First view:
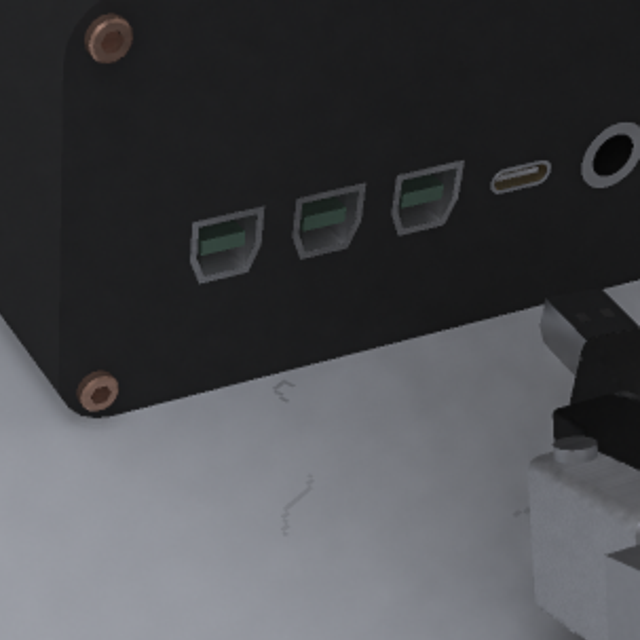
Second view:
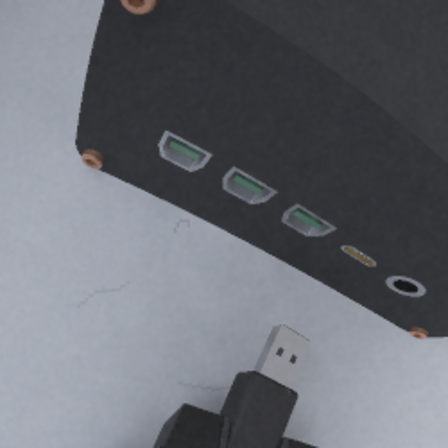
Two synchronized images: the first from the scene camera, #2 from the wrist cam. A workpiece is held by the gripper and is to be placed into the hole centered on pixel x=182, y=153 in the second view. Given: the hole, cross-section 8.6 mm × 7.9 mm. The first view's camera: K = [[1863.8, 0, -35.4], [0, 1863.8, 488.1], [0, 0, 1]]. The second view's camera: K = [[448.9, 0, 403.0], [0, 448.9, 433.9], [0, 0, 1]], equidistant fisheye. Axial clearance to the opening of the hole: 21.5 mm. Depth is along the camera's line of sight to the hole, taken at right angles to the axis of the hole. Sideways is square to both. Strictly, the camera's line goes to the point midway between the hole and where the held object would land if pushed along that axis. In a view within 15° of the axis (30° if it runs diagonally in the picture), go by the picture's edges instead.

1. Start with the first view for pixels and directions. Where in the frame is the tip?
(567, 315)
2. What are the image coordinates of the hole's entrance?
(226, 246)
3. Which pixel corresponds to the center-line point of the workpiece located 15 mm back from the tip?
(628, 379)
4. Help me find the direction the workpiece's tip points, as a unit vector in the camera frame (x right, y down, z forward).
[-0.27, -0.60, 0.75]
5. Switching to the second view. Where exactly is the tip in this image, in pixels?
(289, 333)
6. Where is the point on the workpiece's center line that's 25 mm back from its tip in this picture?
(245, 438)
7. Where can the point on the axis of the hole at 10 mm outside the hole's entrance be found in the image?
(158, 194)
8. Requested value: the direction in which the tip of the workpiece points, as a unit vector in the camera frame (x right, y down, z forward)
[0.33, -0.93, 0.18]
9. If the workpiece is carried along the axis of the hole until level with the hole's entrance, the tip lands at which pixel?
(320, 251)
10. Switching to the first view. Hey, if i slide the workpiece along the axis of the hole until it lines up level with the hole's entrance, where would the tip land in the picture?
(474, 235)
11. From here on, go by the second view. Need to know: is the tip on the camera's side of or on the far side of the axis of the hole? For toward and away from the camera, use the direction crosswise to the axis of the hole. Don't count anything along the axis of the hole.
far side
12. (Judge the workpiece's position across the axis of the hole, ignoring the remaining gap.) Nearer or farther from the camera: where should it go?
nearer
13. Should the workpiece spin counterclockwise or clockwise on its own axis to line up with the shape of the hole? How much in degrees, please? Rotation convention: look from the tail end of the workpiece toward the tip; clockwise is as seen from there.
0.0 deg
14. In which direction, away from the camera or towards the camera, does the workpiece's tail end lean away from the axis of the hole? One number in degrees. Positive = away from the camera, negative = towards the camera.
-1.4
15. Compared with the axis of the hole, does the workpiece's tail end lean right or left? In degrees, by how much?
left, 5.4 deg
